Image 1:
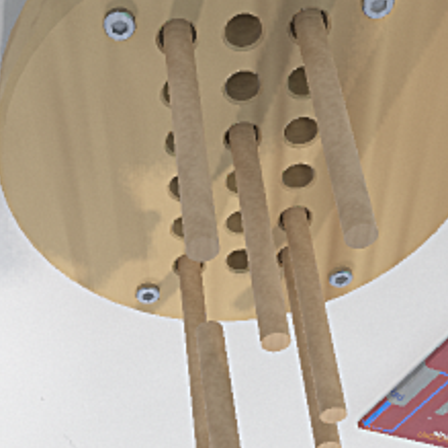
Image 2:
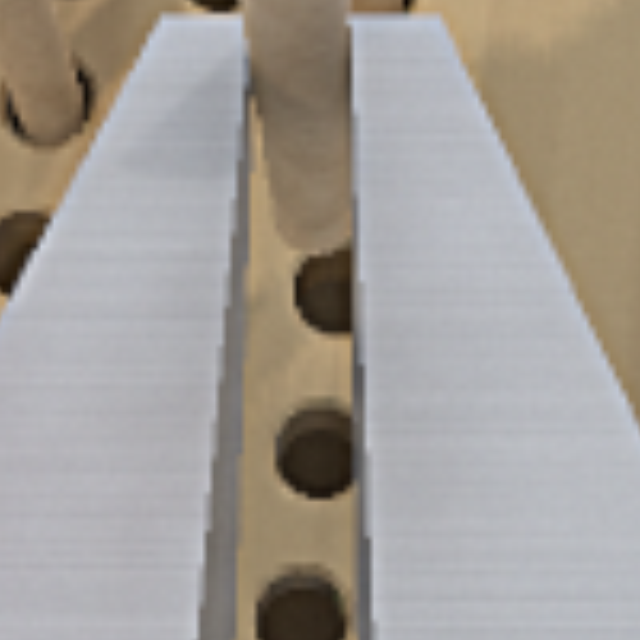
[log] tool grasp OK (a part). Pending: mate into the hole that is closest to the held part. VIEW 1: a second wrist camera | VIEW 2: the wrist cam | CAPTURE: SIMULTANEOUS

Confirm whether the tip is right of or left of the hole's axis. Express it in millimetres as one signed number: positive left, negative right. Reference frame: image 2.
+1.5
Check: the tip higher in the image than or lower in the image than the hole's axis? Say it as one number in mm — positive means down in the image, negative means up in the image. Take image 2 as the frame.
+2.4
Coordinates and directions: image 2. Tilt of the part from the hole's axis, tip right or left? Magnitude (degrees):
1° right
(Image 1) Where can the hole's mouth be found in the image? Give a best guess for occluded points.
[185, 187]
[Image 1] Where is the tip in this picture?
[209, 330]
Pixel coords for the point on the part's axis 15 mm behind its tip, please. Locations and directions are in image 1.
[219, 407]
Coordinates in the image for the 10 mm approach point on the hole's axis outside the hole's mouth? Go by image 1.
[189, 227]
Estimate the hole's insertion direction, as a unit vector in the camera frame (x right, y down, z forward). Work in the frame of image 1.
[-0.07, -0.82, 0.57]
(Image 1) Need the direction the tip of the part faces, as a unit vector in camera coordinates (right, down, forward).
[-0.09, -0.82, 0.57]
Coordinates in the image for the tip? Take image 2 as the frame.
[314, 213]
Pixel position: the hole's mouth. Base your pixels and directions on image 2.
[337, 289]
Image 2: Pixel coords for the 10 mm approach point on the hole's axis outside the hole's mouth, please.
[338, 260]
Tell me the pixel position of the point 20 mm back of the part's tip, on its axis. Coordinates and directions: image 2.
[305, 127]
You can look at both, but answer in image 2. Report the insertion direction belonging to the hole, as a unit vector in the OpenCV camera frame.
[0.00, 0.39, 0.92]
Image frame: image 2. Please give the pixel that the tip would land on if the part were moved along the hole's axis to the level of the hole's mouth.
[315, 326]
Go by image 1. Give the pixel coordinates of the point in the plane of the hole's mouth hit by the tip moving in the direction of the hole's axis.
[191, 176]
